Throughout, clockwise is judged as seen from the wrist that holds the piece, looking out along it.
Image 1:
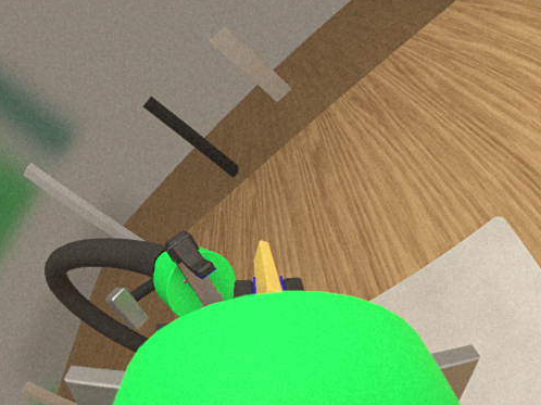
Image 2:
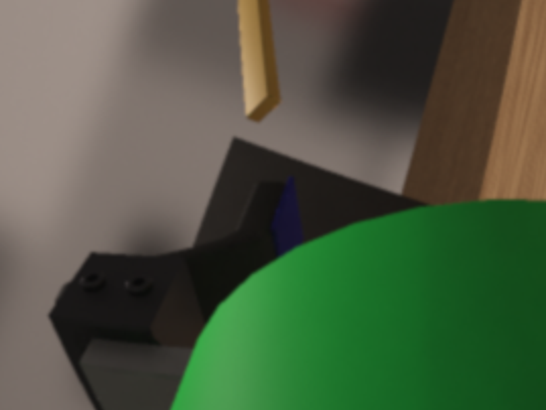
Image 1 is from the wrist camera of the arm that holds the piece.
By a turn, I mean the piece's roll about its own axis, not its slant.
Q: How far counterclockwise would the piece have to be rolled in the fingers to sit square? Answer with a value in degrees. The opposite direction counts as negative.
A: 18
